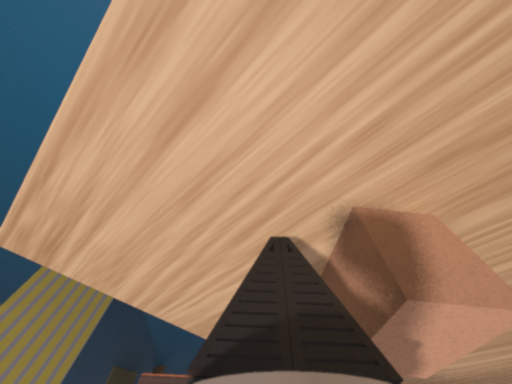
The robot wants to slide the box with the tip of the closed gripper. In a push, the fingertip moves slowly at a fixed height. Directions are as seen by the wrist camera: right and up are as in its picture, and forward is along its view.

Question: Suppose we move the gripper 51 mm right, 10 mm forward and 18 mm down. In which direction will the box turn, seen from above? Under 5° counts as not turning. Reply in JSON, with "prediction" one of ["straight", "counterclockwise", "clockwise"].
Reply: {"prediction": "straight"}

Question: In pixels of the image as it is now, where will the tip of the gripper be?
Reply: (363, 267)

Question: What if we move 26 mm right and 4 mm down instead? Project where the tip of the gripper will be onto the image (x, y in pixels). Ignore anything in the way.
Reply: (327, 247)
